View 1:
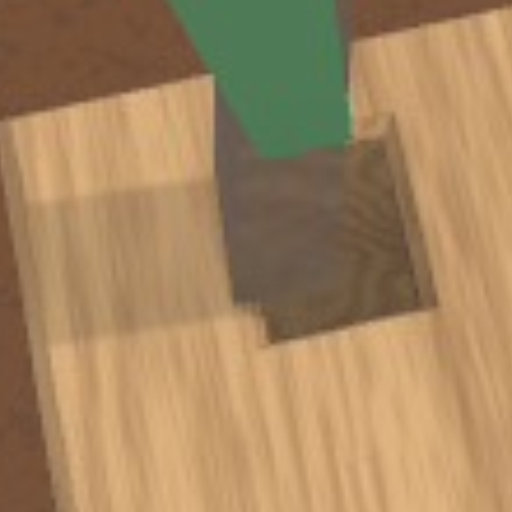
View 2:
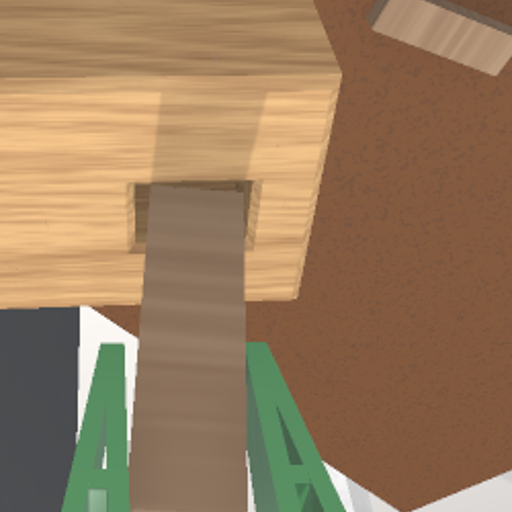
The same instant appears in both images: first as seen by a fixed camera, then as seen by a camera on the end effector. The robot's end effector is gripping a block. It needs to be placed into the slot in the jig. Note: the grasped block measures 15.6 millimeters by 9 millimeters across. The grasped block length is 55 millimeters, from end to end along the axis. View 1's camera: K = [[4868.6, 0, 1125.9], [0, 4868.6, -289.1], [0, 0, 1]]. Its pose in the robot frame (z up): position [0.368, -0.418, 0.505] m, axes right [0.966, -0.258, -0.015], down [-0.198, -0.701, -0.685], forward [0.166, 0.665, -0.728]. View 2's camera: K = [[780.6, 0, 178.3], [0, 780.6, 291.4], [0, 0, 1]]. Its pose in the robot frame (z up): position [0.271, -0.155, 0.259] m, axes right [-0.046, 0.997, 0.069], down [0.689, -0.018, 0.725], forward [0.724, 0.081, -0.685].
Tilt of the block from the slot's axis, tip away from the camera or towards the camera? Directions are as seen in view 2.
towards
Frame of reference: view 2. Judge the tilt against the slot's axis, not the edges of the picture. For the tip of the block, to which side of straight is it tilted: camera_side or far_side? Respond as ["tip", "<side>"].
["tip", "camera_side"]
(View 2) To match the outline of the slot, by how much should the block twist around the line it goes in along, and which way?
Anticlockwise, 3°.
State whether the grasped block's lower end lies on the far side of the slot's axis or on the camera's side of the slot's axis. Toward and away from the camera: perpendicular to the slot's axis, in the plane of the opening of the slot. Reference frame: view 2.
camera's side
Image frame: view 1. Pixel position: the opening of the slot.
[323, 228]
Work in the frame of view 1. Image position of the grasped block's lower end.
[273, 229]
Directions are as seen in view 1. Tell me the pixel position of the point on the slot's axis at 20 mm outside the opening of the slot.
[292, 88]
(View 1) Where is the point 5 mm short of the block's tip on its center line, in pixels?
[274, 198]
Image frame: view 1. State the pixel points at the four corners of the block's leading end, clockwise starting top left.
[219, 166], [308, 157], [328, 292], [237, 302]
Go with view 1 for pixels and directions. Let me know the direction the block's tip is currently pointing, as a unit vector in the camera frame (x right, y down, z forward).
[-0.16, 0.63, 0.76]
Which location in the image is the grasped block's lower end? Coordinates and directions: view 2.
[194, 204]
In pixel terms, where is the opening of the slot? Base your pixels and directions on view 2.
[192, 218]
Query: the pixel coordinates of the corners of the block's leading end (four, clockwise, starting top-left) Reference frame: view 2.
[153, 185], [240, 192], [233, 222], [151, 216]
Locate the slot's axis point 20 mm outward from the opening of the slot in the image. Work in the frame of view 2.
[203, 300]
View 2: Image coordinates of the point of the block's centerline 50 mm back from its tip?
[185, 484]
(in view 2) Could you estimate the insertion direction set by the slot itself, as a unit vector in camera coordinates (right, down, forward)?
[-0.07, -0.72, 0.69]
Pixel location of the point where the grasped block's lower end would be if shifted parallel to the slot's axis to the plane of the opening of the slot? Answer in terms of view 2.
[194, 198]
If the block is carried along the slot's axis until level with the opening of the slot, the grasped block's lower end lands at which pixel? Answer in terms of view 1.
[275, 239]
